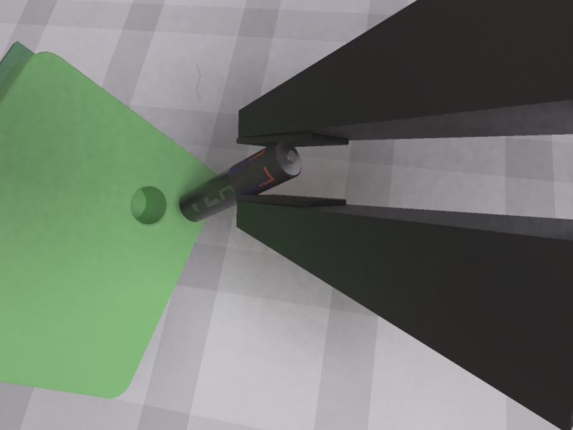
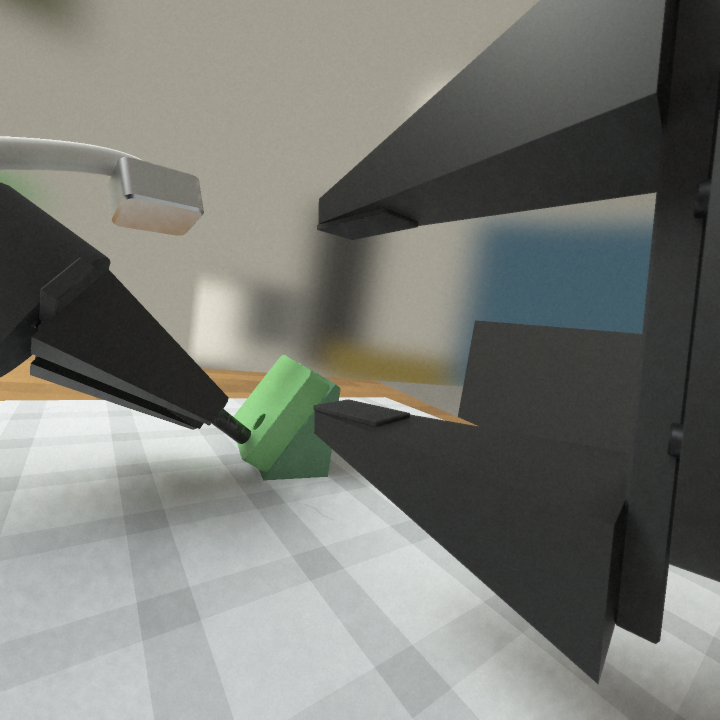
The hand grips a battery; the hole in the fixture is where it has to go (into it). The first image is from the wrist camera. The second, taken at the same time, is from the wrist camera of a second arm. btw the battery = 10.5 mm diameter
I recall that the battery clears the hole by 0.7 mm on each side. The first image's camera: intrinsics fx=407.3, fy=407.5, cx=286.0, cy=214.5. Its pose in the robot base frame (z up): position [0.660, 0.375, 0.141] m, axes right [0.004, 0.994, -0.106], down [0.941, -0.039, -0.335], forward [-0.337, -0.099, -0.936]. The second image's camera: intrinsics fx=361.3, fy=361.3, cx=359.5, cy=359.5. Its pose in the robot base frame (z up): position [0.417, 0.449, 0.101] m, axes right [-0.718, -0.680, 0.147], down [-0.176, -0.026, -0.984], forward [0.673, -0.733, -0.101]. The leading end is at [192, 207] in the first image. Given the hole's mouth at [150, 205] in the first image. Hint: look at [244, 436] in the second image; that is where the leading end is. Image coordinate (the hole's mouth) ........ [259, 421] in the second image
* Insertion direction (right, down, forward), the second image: [0.68, 0.59, 0.43]
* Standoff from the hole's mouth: 3.3 mm
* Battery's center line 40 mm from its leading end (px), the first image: [278, 163]
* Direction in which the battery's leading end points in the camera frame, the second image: [0.41, 0.62, 0.66]

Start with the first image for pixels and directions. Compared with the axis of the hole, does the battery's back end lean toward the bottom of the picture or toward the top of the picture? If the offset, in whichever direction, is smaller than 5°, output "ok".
Up

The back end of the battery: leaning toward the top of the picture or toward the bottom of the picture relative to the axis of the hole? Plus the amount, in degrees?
Up, 21°
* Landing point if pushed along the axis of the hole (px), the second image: [248, 439]

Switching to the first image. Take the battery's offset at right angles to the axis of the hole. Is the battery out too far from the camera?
Yes
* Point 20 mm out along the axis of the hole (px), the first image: [187, 210]
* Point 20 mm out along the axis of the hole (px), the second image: [233, 404]
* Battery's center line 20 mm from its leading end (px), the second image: [223, 420]
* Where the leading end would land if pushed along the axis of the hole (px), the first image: [186, 206]

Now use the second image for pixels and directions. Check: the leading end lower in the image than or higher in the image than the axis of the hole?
Lower

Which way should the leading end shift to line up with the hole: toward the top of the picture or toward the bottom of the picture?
Up
